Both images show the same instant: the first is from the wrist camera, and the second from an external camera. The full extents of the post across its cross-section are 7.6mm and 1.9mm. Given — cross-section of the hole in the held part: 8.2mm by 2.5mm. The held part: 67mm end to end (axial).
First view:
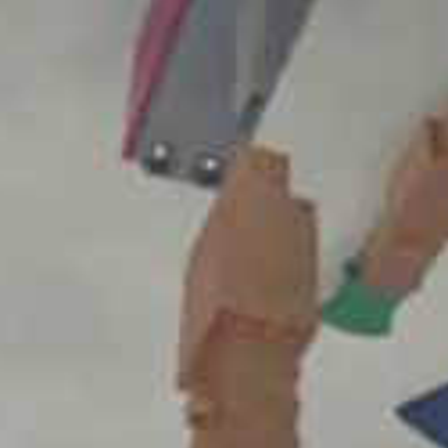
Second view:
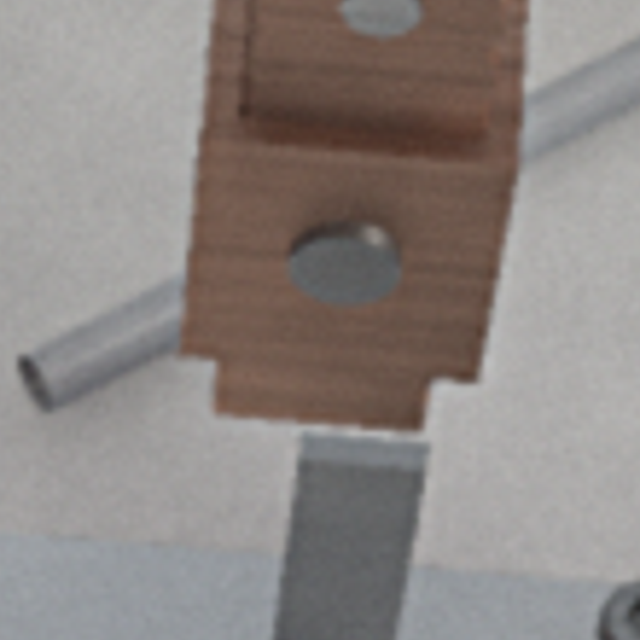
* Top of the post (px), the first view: (249, 112)
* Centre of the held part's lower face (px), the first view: (250, 179)
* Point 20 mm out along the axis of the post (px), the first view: (246, 223)
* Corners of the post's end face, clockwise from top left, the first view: (251, 90), (265, 93), (246, 133), (233, 130)
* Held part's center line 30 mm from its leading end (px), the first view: (245, 366)
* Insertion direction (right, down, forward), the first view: [0.01, -0.66, 0.75]
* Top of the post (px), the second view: (364, 450)
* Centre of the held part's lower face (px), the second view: (320, 380)
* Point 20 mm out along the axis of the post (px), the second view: (397, 250)
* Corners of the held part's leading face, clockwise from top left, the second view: (218, 323), (429, 343), (423, 437), (210, 418)
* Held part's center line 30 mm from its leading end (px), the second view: (368, 54)
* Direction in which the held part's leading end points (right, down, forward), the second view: [-0.03, 0.48, 0.88]
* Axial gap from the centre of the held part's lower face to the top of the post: 9 mm
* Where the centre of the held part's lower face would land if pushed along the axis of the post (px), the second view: (307, 466)
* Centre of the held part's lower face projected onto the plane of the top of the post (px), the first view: (251, 132)
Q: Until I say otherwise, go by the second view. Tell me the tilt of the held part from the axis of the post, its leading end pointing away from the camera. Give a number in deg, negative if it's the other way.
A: 0
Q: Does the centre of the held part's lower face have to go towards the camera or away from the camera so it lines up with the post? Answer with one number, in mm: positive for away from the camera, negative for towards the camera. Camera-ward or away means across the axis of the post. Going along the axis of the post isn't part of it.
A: 2
